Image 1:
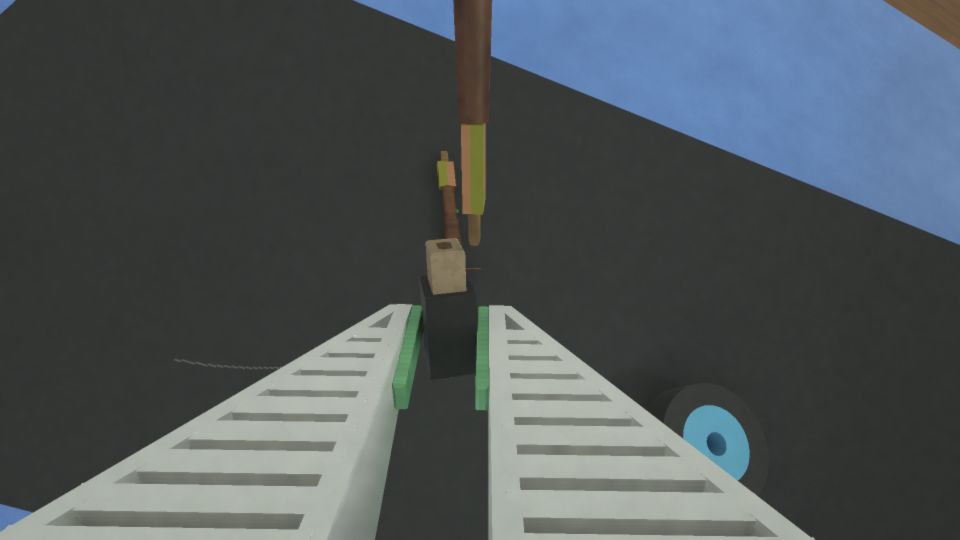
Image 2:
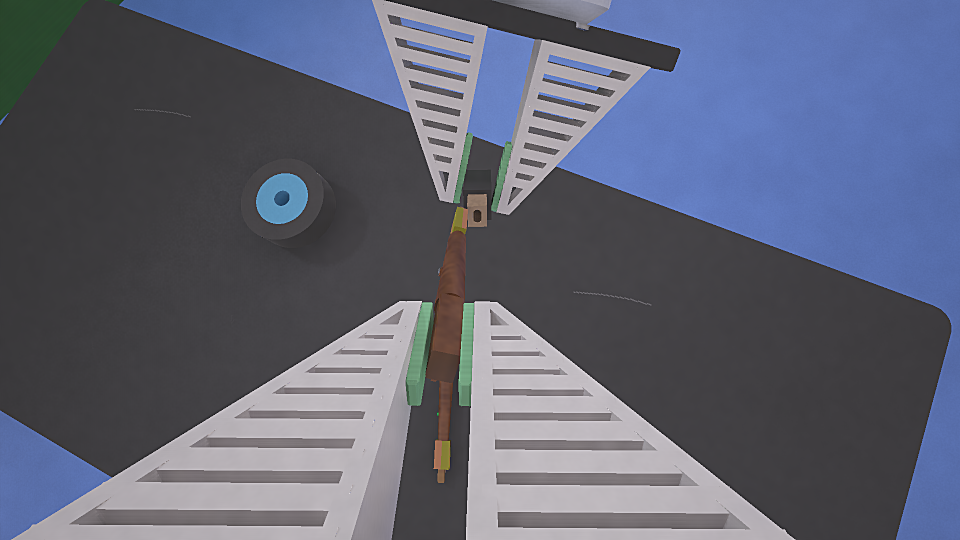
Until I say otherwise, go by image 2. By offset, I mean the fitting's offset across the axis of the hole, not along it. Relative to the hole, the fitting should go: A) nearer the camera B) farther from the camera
B

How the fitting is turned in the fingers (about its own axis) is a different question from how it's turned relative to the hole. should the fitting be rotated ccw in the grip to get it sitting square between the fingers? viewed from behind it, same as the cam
yes

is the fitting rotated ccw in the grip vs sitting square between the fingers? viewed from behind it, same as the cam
no

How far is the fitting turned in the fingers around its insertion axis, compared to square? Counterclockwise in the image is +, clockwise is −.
-15°

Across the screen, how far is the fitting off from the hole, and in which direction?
5.2 mm to the left

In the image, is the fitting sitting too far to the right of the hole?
No

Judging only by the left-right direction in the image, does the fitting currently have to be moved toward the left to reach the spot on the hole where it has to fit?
No

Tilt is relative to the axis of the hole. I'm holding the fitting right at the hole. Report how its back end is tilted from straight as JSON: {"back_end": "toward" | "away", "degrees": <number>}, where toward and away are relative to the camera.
{"back_end": "toward", "degrees": 5}

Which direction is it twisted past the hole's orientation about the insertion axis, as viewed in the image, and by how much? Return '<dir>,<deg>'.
clockwise,16

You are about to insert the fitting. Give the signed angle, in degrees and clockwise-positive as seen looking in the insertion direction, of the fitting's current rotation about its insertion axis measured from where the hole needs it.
+16°

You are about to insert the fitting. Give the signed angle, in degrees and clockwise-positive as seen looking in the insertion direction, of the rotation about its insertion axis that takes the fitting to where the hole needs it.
-16°
